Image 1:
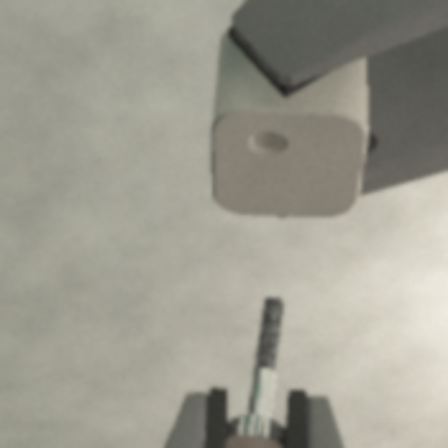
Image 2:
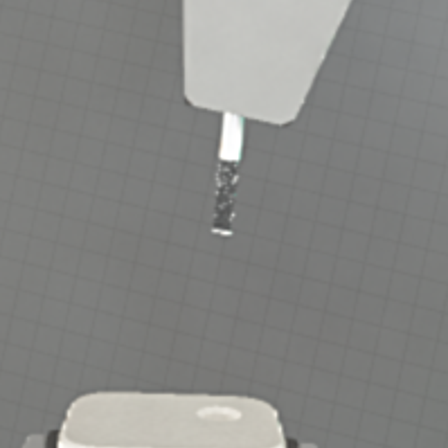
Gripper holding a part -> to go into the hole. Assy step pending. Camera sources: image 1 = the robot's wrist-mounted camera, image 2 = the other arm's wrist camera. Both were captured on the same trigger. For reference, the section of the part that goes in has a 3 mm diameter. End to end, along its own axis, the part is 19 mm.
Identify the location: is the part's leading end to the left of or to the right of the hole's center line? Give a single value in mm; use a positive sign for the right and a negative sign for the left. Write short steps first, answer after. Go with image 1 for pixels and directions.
Tip at (274, 302), hole at (268, 143)
Gap along the axis ≈ 23.4 mm
Pushed straight in, it lands at (280, 146)
Its miss has a component of 12.9 px to the right
Scale that way ≈ 6.92 px/mm
Offset = 12.9 / 6.92 = 1.9 mm
Answer: 1.9
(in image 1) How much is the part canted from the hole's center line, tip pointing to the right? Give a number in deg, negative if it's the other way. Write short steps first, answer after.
Tip at (274, 302)
10 mm back along its center line: (263, 377)
If it were straight, that would be at (271, 381)
The difference has a component of 7.8 px to the left
At about 8.25 px/mm, that's 7.8 / 8.25 = 0.9 mm
Its rear end leans asin(0.9 / 10) = 5° that way, so its tip points to the right
Answer: 5
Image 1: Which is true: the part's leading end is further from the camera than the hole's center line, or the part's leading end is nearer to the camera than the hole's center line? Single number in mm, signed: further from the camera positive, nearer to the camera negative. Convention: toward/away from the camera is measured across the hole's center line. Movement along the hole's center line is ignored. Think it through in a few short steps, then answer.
Image 1: tip at (274, 302), hole at (268, 143)
Image 2: tip at (221, 232), hole at (218, 413)
Let g be the gap along the axis, d the offset away from image 1's camera, and s the offset to the right in image 1
s ≈ 1.9 mm
In image 1 it looks 19.6 mm out along the axis: 0.82 g + 0.57 d = 19.6
In image 2 it looks -0.5 mm across the axis (right is positive): -1.0 d + 0.05 s = -0.5
Solving: g = 23.5 mm, d = 0.6 mm
Answer: 0.6
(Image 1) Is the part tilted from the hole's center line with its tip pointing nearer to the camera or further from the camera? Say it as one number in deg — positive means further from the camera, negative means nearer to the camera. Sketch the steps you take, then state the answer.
Tip at (274, 302)
10 mm back along its center line: (263, 377)
If it were straight, that would be at (271, 381)
The difference has a component of 2.9 px nearer to the camera
At about 3.66 px/mm, that's 2.9 / 3.66 = 0.8 mm
Its rear end leans asin(0.8 / 10) = 5° that way, so its tip points further from the camera
Answer: 5
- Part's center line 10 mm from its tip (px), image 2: (229, 156)
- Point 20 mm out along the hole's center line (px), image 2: (224, 256)
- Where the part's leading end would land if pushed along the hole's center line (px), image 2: (215, 418)
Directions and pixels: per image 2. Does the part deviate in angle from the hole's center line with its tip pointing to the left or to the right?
Left
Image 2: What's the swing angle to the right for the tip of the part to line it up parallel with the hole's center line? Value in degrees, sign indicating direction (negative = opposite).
4
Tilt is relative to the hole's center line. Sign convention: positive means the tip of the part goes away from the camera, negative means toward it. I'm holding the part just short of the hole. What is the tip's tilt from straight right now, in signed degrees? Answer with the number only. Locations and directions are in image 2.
-6
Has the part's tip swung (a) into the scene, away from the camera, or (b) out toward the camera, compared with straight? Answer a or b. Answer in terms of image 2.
b
